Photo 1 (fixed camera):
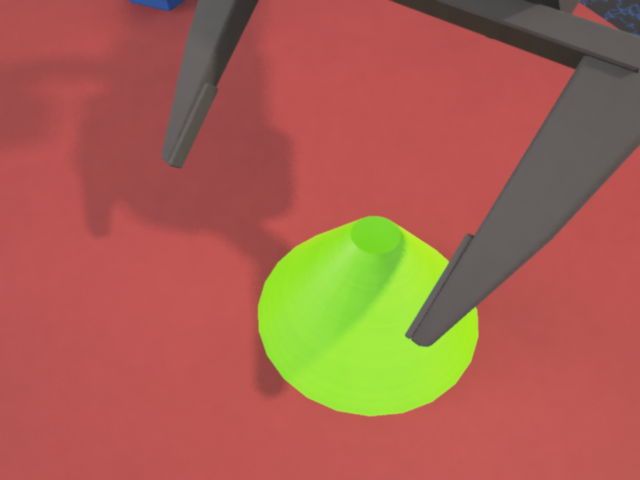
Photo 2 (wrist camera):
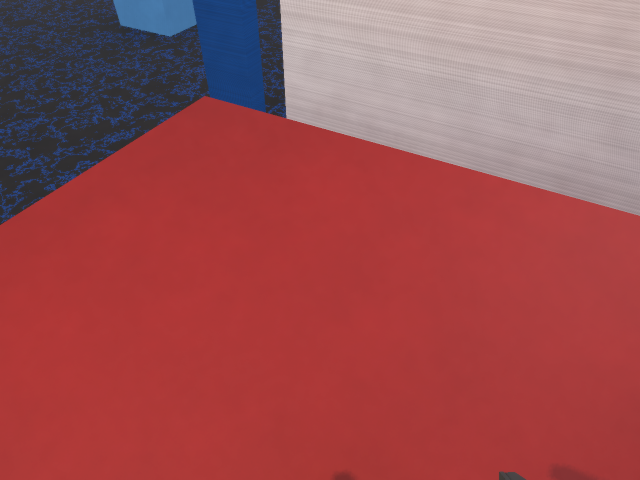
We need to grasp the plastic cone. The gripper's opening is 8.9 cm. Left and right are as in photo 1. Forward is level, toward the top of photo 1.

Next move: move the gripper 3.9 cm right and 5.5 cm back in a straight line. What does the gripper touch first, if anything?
Nothing
